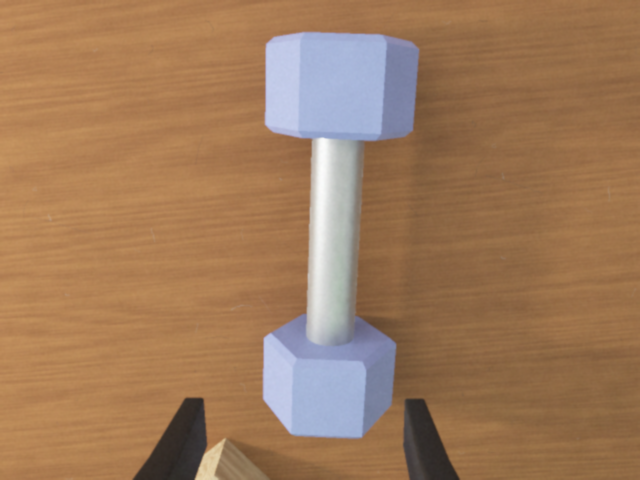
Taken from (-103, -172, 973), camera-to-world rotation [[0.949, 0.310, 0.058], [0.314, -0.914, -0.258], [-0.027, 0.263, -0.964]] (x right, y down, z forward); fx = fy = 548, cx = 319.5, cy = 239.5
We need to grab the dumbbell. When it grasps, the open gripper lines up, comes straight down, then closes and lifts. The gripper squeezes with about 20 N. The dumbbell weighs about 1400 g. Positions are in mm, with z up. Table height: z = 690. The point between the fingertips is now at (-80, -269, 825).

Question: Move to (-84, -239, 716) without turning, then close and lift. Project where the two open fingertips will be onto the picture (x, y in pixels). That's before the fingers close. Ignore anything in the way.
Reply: (265, 239) and (390, 238)

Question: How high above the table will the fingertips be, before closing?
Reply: 26 mm

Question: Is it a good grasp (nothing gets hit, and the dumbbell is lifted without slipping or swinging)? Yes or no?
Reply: Yes

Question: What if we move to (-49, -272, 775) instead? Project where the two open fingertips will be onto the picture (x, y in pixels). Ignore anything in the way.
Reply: (306, 377) and (458, 378)

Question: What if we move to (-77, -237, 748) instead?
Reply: (273, 258) and (415, 258)

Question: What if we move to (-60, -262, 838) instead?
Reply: (270, 450) and (485, 451)

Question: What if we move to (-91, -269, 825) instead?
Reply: (171, 412) and (369, 413)

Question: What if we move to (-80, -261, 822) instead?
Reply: (214, 396) and (411, 396)

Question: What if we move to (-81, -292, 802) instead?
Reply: (201, 436) and (370, 437)

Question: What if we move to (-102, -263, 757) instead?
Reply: (197, 301) and (340, 301)
